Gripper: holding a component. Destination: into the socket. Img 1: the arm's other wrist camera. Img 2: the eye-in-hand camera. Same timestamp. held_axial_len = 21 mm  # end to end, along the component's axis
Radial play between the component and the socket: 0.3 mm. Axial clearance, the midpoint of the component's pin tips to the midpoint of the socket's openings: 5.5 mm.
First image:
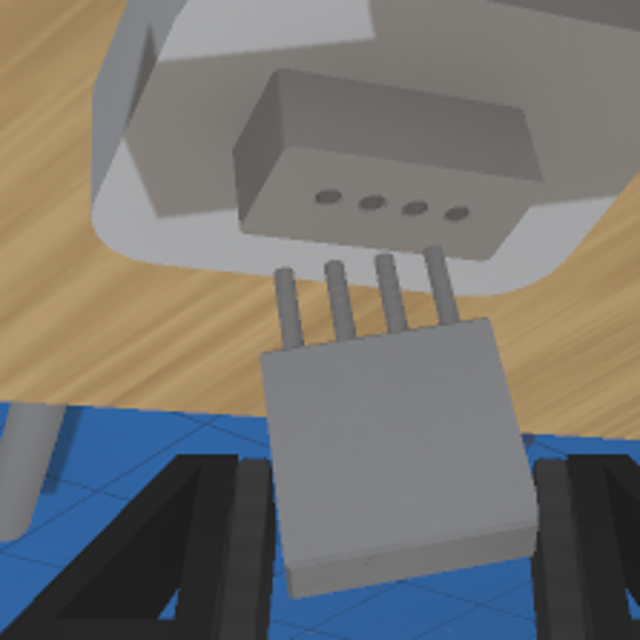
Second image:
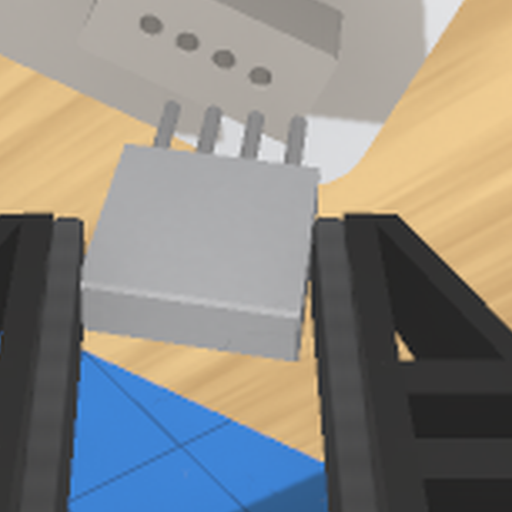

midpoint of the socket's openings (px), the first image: [394, 207]
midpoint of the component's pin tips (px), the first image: [358, 262]
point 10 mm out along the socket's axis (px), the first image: [417, 326]
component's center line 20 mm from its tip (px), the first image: [411, 540]
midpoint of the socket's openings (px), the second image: [205, 52]
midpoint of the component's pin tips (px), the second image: [235, 115]
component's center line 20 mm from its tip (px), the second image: [190, 308]
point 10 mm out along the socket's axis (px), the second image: [185, 125]
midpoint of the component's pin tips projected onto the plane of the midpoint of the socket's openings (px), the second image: [243, 75]
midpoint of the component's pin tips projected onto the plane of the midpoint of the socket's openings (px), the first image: [348, 197]
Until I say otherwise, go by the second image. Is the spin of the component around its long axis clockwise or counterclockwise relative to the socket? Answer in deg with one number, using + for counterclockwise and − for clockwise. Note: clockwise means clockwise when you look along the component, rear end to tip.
+23
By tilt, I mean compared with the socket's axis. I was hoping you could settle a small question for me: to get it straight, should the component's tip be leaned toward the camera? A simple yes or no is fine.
No
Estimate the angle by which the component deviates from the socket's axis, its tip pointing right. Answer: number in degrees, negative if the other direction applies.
+1
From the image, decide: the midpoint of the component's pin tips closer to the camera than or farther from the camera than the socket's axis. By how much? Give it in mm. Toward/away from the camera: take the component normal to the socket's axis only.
farther, 1.3 mm
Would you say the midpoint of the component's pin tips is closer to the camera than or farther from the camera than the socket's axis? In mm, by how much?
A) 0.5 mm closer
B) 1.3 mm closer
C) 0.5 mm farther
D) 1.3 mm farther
D
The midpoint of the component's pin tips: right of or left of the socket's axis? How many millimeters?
right, 3.7 mm
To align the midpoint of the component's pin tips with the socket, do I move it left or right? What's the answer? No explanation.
left
